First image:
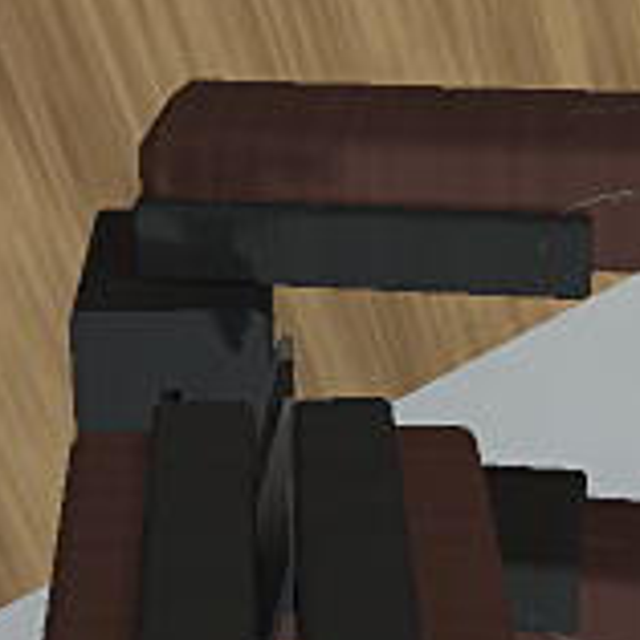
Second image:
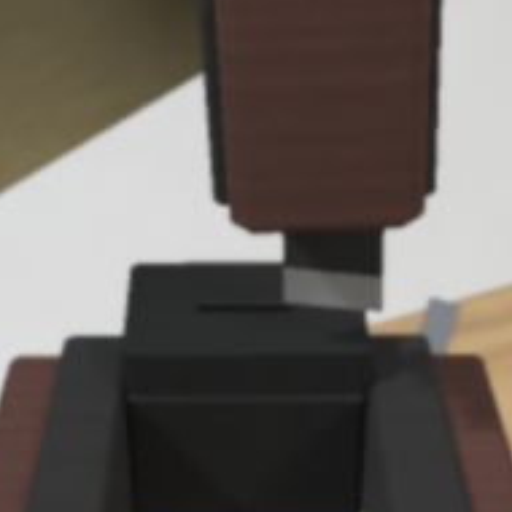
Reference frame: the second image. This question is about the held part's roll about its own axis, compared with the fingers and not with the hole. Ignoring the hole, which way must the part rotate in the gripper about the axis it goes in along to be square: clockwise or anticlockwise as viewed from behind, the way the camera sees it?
anticlockwise

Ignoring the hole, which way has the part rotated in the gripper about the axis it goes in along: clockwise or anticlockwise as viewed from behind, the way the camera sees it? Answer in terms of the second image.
clockwise

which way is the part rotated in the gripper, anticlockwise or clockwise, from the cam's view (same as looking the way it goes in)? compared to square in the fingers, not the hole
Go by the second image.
clockwise

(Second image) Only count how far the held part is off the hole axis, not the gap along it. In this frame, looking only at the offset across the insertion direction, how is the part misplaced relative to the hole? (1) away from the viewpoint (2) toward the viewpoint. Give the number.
2

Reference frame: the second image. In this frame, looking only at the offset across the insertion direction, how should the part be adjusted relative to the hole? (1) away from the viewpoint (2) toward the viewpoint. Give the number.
1

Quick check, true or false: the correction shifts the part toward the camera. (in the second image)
False

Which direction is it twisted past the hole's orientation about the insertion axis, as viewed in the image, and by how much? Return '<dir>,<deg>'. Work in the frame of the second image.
clockwise,14

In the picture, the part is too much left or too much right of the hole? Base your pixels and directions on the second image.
Too much right
